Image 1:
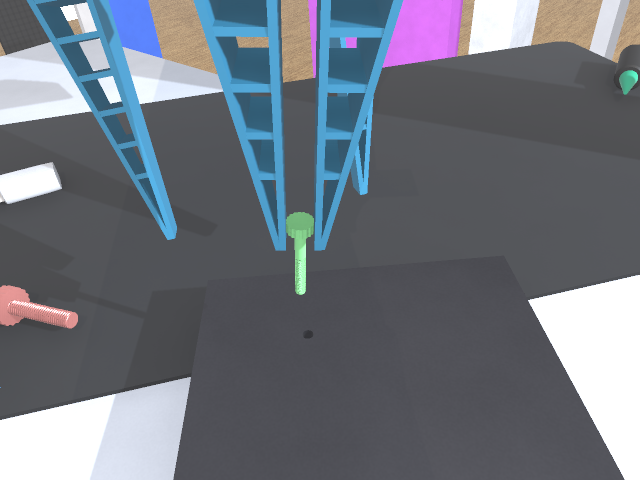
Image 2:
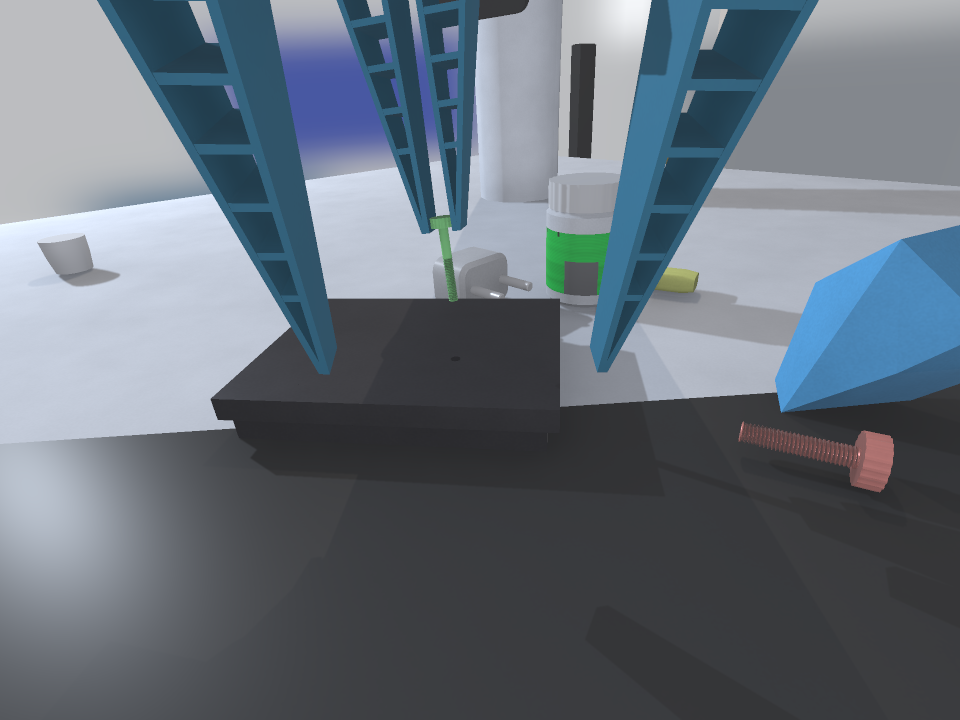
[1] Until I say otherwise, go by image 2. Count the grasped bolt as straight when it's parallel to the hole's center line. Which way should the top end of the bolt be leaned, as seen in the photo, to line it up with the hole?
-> Right
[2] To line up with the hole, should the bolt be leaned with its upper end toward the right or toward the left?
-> Its upper end should be leaned toward the right.
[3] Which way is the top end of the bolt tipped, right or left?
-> It's tipped left.
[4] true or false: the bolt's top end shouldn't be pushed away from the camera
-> true
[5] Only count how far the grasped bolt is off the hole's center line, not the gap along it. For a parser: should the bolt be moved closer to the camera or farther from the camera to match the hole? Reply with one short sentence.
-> It should be moved closer to the camera.
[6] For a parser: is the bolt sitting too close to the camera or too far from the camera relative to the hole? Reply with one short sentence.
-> It is too far from the camera.
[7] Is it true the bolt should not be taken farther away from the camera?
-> Yes
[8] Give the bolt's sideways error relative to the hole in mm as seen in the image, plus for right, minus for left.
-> +0.9 mm
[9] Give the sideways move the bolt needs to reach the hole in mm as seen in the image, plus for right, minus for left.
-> -0.9 mm
